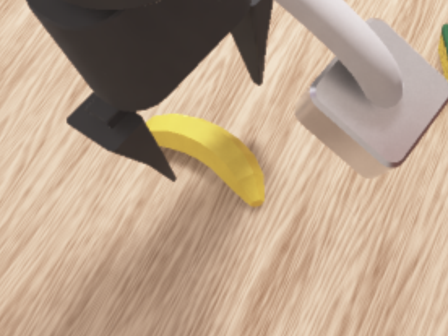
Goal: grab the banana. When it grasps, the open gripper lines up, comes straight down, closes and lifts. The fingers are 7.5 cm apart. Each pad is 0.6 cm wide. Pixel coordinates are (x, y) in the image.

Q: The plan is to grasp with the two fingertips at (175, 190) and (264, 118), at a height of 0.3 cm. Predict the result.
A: It's held firmly, and lifts cleanly.
